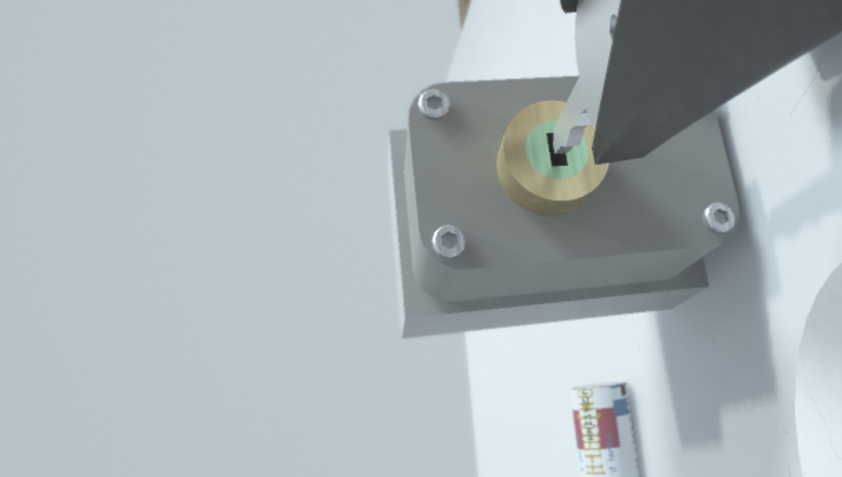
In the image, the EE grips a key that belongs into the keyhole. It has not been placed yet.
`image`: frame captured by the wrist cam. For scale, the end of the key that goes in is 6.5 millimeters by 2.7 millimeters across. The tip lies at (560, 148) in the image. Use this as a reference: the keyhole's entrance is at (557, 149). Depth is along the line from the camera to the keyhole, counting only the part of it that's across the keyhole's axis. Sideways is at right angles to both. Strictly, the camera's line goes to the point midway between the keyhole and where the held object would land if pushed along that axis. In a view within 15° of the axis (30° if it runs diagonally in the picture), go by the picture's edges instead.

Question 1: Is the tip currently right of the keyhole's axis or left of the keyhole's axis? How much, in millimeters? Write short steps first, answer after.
Tip at (560, 148), keyhole at (557, 149)
Gap along the axis ≈ 0.2 mm
Pushed straight in, it lands at (560, 148)
Its miss has a component of 2.9 px right
Scale that way ≈ 5.15 px/mm
Offset = 2.9 / 5.15 = 0.6 mm
Answer: 0.6 mm right

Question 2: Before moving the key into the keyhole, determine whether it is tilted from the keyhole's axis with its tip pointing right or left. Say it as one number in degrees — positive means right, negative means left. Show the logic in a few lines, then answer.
Tip at (560, 148)
30 mm back along its center line: (599, 78)
If it were straight, that would be at (600, 76)
The difference has a component of 0.1 px left
At about 6.25 px/mm, that's 0.1 / 6.25 = 0.0 mm
Its back end leans asin(0.0 / 30) = 0° that way
Answer: 0

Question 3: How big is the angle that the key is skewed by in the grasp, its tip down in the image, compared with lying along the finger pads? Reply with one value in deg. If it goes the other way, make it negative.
-1

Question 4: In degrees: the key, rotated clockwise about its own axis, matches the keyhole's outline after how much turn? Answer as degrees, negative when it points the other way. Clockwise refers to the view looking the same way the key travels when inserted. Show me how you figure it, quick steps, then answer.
Across its tip, its midline runs from (554, 149) to (567, 147)
Matched to the keyhole, that would run from (554, 149) to (567, 148)
So it's rolled about 2° counterclockwise
Answer: 2

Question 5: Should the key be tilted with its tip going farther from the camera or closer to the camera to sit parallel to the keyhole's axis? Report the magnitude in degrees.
1° closer
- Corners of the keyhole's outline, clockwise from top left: (546, 133), (562, 132), (568, 165), (551, 166)
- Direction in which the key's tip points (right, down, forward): [-0.15, 0.37, 0.92]
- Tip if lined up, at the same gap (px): (557, 149)
